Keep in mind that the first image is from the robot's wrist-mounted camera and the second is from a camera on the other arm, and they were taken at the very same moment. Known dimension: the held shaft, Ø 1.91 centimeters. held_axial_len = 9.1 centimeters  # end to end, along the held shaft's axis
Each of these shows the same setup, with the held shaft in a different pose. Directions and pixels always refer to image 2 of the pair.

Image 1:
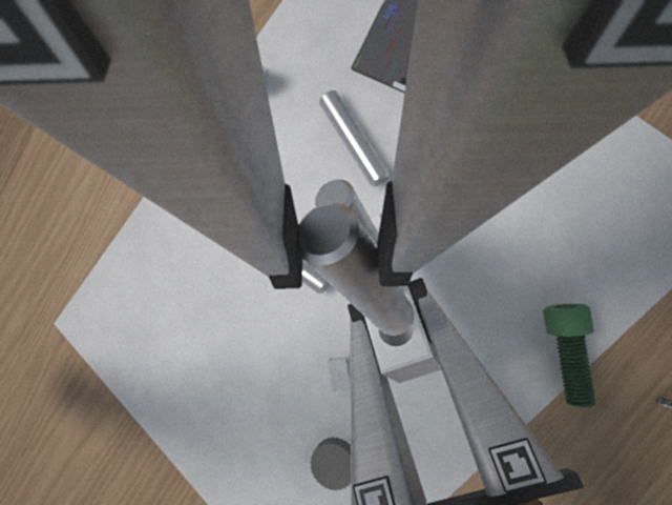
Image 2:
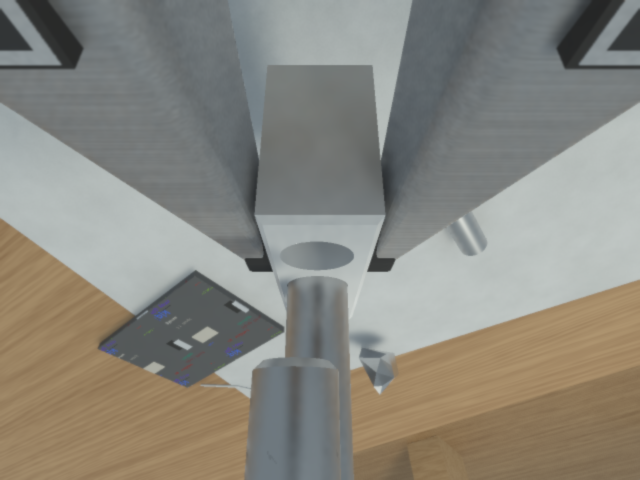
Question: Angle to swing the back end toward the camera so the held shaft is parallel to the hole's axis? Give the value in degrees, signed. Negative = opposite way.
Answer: 0

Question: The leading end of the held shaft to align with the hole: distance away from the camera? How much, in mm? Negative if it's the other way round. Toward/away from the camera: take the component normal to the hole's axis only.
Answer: 1.9
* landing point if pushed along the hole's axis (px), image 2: [298, 254]
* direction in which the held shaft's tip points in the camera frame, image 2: [0.00, -0.90, 0.43]
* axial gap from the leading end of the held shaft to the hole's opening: 26.3 mm

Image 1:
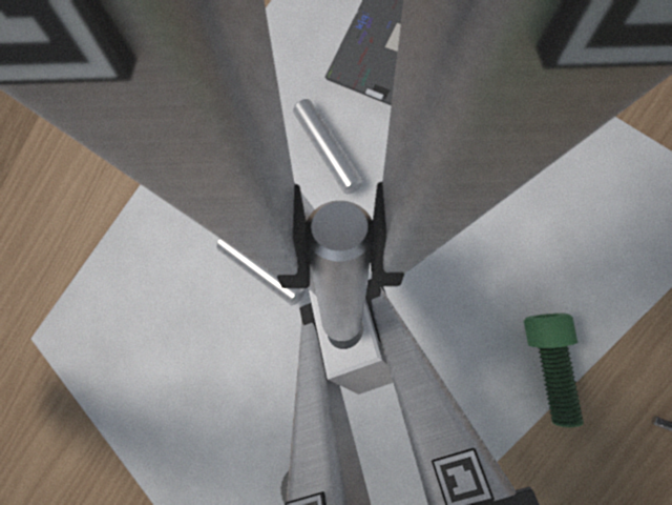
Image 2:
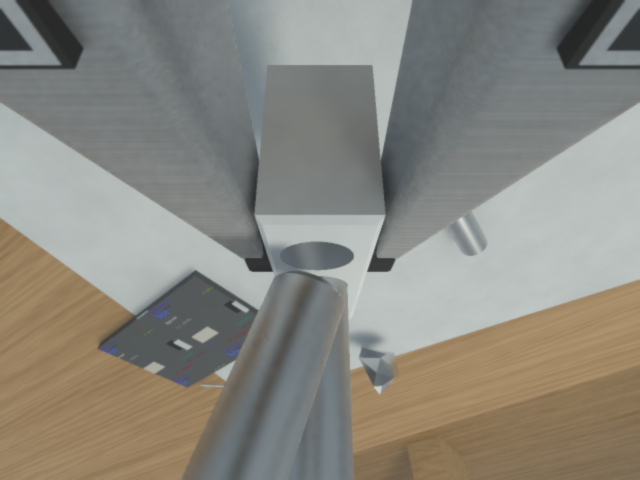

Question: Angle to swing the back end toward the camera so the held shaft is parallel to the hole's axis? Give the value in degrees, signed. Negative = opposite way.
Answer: -8

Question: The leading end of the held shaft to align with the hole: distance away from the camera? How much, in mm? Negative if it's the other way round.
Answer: -1.0
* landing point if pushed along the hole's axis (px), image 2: [311, 258]
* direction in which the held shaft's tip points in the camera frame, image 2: [0.33, -0.79, 0.52]
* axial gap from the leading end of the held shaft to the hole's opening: 7.8 mm

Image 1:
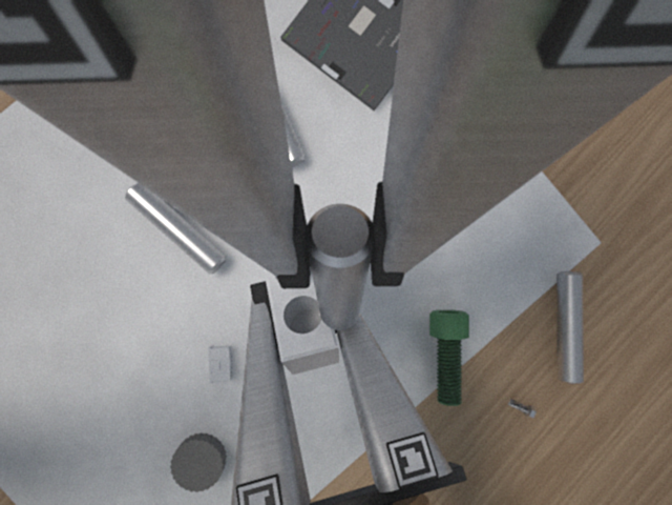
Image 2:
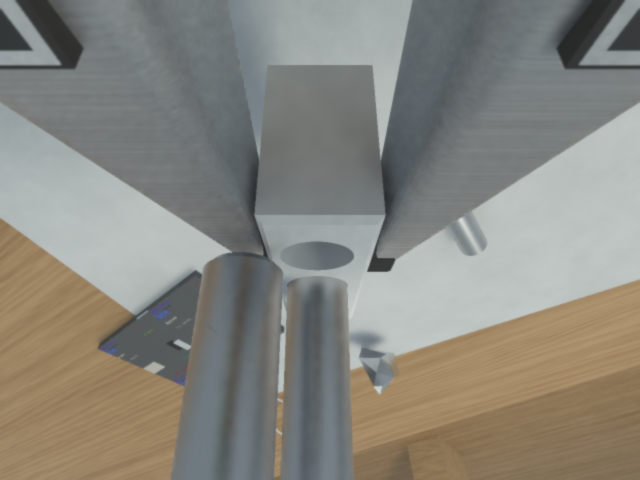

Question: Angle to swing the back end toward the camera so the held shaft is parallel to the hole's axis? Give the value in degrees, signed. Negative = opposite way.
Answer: -3

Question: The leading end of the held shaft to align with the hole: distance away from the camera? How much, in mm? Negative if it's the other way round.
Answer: 2.1
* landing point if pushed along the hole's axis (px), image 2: [246, 250]
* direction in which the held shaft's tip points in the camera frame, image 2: [0.00, -0.88, 0.47]
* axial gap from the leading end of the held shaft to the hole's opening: 3.9 mm

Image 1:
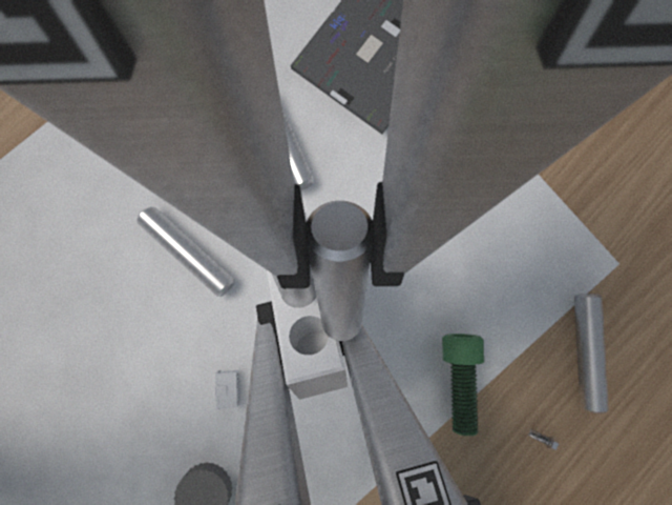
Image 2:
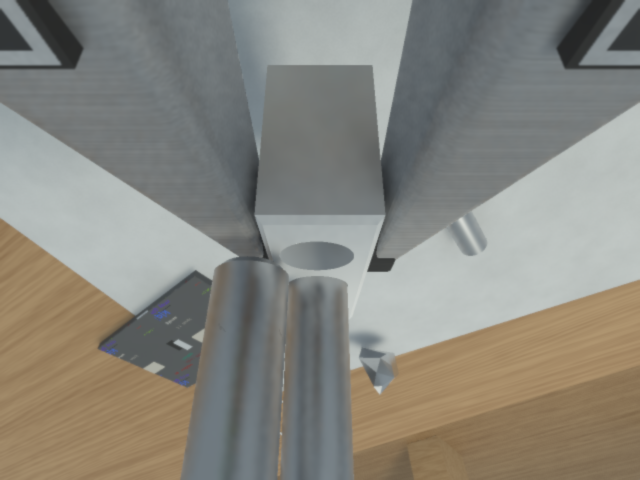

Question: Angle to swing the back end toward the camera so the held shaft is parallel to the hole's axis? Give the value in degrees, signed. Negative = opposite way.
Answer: -3

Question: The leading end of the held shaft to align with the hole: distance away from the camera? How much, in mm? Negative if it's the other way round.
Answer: -3.0
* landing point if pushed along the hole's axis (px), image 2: [253, 259]
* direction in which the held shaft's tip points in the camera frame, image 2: [0.02, -0.88, 0.47]
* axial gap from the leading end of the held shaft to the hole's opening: 2.7 mm
